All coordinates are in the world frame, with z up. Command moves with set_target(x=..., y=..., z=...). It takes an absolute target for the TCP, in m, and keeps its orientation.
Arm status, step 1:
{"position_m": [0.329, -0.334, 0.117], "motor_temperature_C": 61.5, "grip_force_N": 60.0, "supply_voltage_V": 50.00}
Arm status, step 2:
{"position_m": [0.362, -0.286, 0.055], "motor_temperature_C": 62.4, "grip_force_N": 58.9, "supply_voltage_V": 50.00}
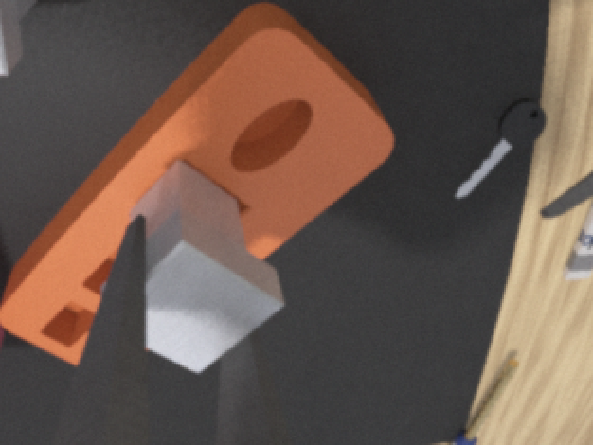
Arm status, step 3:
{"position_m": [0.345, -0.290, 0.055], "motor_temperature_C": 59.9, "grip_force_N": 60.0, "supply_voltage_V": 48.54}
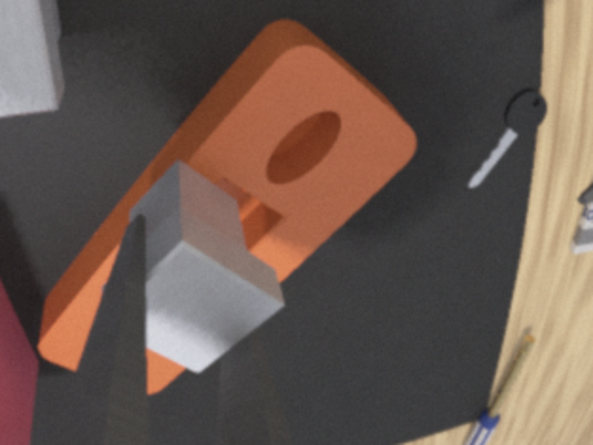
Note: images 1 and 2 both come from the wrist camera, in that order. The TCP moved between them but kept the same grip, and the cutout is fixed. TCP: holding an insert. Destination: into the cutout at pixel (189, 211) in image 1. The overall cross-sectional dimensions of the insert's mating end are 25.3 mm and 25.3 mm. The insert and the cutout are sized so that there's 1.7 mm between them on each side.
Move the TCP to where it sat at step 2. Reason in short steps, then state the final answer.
Now at [0.345, -0.290, 0.055]
Move by [0.017, 0.004, 0.000]
x: 0.345 + 0.017 = 0.362
y: -0.290 + 0.004 = -0.286
z: 0.055 + 0.000 = 0.055
Final answer: set_target(x=0.362, y=-0.286, z=0.055)

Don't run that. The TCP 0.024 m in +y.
set_target(x=0.345, y=-0.266, z=0.055)

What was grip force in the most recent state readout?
60.0 N
